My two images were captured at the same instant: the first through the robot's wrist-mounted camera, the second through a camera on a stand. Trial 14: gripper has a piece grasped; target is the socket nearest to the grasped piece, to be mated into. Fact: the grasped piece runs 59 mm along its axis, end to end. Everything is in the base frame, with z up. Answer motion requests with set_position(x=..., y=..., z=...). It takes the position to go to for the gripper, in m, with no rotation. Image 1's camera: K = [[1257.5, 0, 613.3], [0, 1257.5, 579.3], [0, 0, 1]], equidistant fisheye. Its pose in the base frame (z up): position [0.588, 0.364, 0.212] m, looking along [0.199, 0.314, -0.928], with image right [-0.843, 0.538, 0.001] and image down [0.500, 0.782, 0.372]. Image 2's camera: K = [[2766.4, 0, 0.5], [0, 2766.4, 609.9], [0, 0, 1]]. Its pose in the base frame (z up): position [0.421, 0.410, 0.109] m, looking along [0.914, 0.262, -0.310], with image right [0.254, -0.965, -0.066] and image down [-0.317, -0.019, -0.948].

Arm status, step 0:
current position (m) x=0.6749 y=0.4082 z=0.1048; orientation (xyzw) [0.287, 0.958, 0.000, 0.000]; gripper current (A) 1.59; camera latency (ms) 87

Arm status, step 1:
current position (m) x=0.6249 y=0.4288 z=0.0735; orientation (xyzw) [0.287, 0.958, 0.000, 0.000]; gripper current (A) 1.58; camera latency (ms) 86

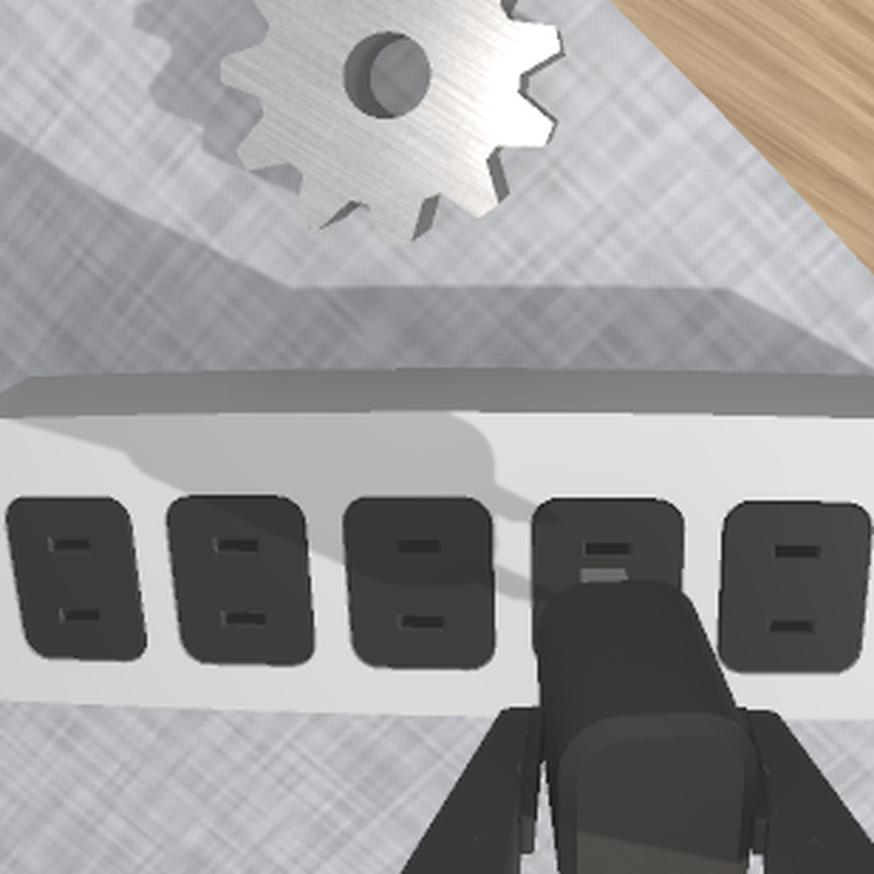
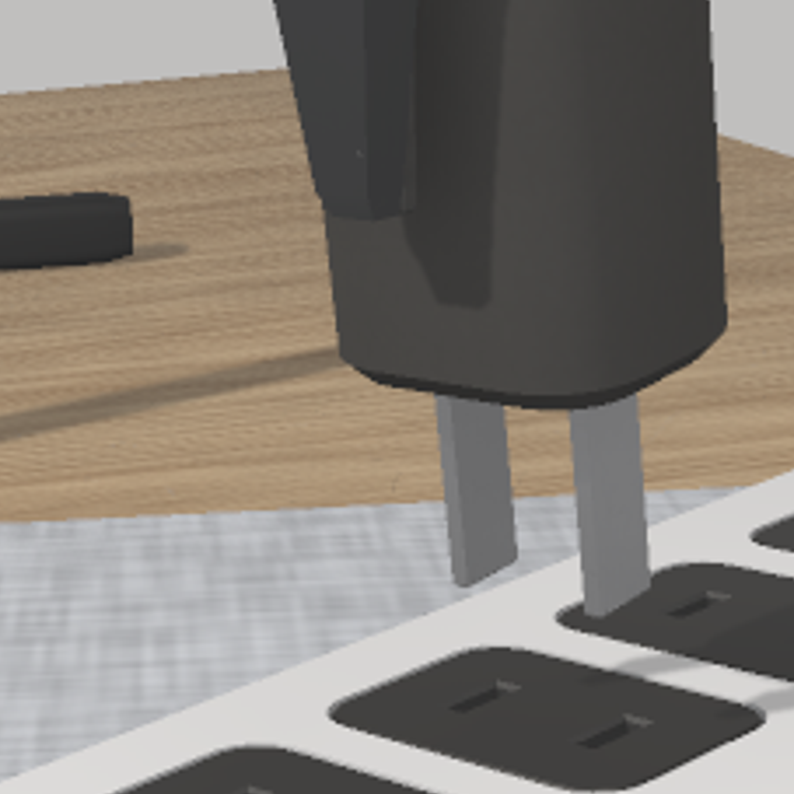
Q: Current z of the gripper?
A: 0.0735

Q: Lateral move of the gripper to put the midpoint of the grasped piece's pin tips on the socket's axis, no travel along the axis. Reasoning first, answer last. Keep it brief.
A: Now at x=0.6249 y=0.4288 z=0.0735
Move by x=-0.0005 y=0.0006 z=0.0000
x: 0.6249 - 0.0005 = 0.6244
y: 0.4288 + 0.0006 = 0.4294
z: 0.0735 + 0.0000 = 0.0735
So: set_position(x=0.6244, y=0.4294, z=0.0735)
